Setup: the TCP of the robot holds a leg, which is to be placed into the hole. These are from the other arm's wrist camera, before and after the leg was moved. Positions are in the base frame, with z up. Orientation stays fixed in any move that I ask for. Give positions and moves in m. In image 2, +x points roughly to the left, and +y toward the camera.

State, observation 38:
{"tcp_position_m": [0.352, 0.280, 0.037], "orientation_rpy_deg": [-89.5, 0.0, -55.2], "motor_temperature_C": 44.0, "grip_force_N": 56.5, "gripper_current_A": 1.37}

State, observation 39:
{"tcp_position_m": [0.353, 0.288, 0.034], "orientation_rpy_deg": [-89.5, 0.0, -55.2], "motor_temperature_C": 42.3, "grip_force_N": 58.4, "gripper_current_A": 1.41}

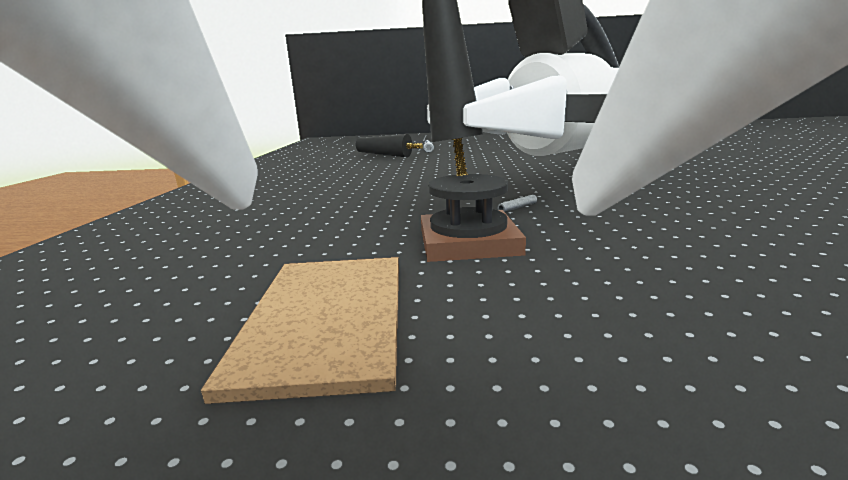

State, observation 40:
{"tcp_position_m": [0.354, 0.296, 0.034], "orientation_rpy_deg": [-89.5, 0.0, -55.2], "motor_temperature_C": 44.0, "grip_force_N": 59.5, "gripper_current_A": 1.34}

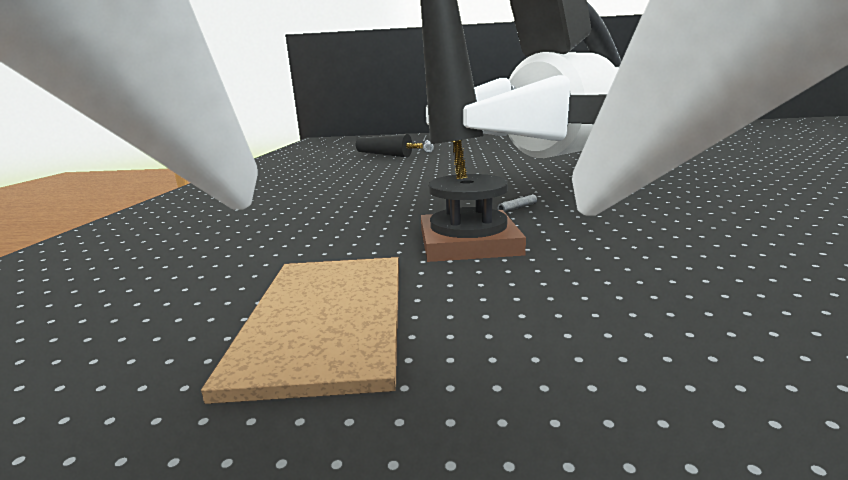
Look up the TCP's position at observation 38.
[0.352, 0.280, 0.037]
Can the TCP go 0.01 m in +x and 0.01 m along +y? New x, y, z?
[0.364, 0.306, 0.034]
